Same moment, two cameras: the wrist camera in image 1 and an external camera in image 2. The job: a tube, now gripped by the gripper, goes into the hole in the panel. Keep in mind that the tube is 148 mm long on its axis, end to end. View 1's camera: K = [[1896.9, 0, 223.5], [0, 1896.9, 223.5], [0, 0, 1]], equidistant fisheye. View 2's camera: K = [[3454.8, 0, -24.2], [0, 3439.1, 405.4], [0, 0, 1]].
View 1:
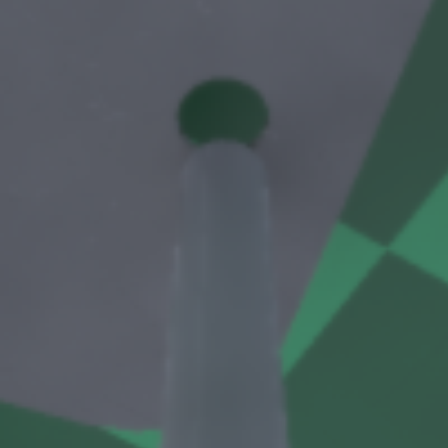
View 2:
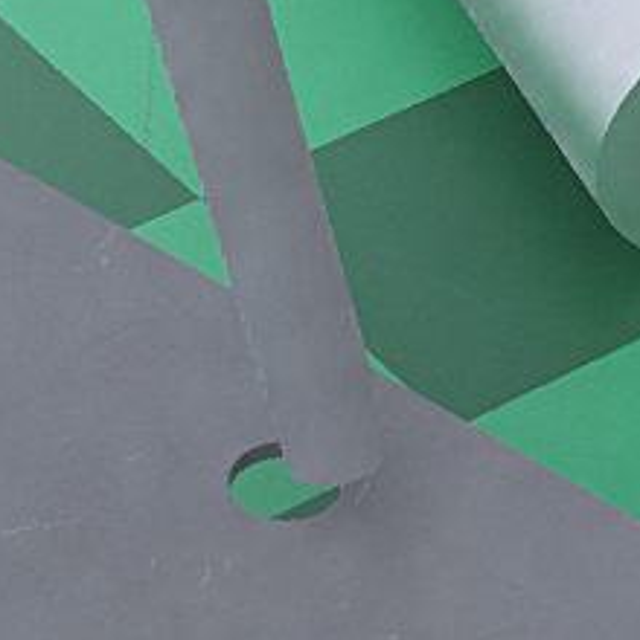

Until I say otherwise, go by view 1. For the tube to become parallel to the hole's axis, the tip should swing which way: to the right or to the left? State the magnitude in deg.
0°
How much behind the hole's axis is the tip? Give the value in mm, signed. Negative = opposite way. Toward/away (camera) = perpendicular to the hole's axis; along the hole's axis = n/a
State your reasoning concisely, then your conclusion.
View 1: tip at [224, 181], hole at [223, 119]
View 2: tip at [337, 451], hole at [285, 480]
Let g be the gap along the axis, d the offset away from view 1's camera, and s the offset to the right in view 1
s ≈ -0.1 mm
In view 1 it looks 5.7 mm out along the axis: 0.47 g + 0.88 d = 5.7
In view 2 it looks 2.2 mm out along the axis: 0.72 g - 0.24 d + 0.65 s = 2.2
Solving: g = 4.5 mm, d = 4.1 mm
Answer: 4.1
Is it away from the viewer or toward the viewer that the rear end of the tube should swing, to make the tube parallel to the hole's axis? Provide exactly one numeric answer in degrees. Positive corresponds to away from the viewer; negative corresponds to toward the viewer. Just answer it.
14
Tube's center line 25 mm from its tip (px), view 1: [224, 267]
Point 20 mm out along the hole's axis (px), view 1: [226, 231]
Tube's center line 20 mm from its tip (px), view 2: [274, 235]
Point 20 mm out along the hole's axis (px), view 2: [285, 277]
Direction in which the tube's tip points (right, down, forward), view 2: [0.28, 0.77, 0.58]
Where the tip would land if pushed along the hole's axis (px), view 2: [337, 494]
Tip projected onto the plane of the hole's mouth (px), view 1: [223, 158]
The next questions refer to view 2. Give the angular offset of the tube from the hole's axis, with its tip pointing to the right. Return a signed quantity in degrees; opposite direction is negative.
13
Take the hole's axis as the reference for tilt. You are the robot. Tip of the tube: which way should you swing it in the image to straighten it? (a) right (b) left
b
